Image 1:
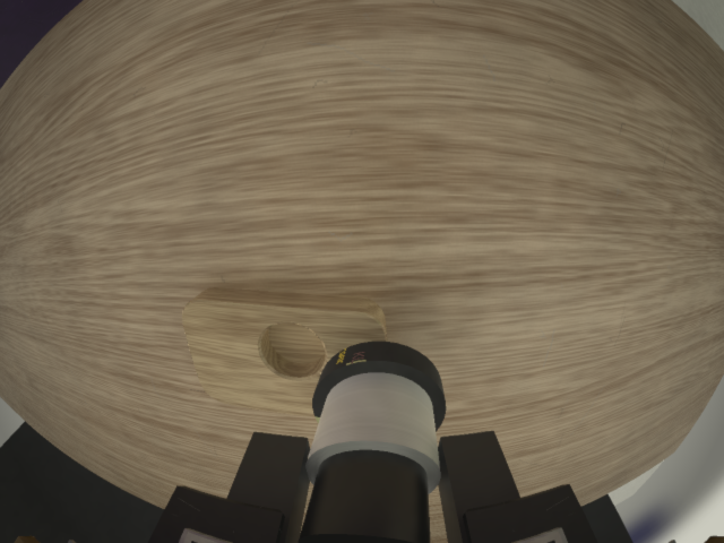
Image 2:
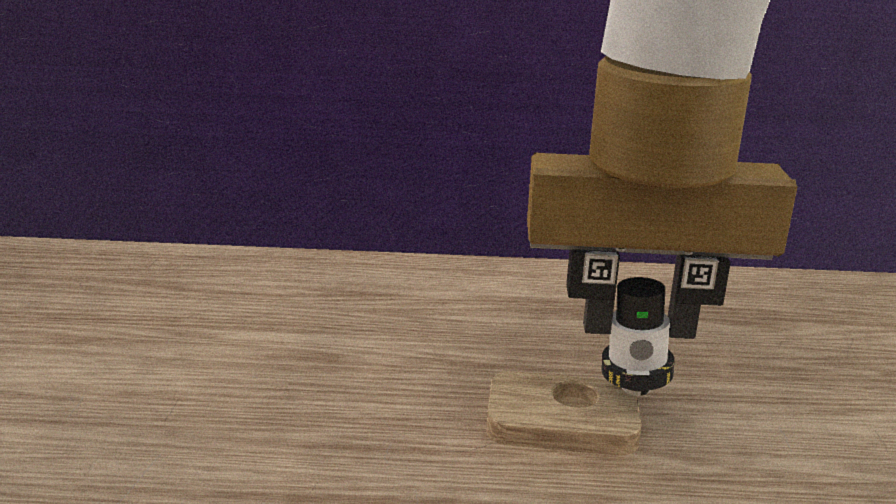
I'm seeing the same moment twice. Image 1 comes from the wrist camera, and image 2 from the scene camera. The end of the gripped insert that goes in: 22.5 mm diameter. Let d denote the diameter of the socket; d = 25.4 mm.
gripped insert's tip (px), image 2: [636, 388]
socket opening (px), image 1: [291, 353]
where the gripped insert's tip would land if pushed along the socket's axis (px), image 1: [381, 360]
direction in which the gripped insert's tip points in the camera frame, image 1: [0.10, -0.30, 0.95]
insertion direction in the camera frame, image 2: [-0.03, 0.91, 0.42]
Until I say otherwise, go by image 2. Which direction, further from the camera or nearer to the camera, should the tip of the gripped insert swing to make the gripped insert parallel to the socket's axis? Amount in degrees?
1 degree further
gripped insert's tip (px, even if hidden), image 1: [381, 372]
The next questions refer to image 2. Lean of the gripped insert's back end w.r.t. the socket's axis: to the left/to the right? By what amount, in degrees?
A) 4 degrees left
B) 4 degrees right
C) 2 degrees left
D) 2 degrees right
A
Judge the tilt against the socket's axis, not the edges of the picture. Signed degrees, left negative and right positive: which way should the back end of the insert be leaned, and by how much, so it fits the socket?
+4°
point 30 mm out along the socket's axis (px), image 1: [268, 409]
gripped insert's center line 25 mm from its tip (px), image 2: [638, 349]
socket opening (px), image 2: [575, 393]
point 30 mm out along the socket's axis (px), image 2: [580, 348]
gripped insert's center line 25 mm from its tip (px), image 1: [377, 425]
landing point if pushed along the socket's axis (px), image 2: [634, 399]
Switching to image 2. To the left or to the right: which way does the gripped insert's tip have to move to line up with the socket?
left
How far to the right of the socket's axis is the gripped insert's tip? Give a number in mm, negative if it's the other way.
33.3
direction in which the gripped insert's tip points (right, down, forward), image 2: [0.04, 0.92, 0.39]
